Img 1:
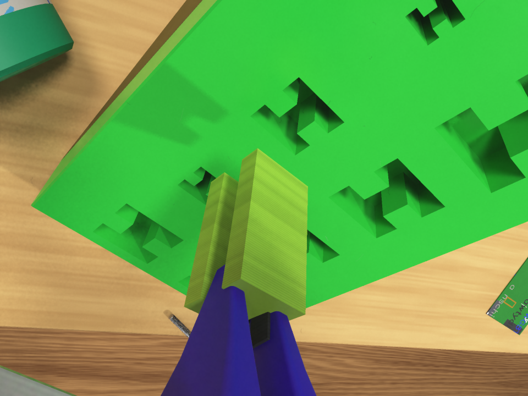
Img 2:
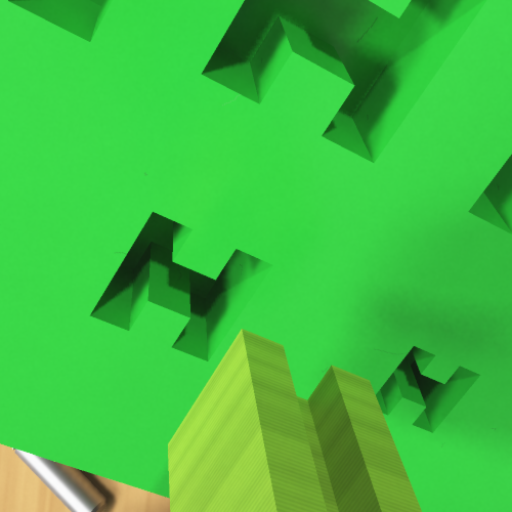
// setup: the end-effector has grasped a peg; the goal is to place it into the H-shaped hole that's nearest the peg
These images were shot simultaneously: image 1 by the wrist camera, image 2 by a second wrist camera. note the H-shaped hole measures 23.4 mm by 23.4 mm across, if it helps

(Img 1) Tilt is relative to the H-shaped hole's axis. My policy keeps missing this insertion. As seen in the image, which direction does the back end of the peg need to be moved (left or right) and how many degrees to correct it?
Left, 3 degrees
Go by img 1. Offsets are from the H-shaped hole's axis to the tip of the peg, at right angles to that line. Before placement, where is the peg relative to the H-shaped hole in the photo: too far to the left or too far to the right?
It's too far to the left.
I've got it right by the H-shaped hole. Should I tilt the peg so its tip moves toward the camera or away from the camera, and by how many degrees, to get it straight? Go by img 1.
Tip away from the camera, 3°
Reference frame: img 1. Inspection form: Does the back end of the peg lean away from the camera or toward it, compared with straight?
The back end leans 3° away from the camera.
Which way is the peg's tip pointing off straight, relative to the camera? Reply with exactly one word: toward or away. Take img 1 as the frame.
toward
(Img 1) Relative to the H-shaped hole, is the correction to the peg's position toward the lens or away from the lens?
Toward the lens
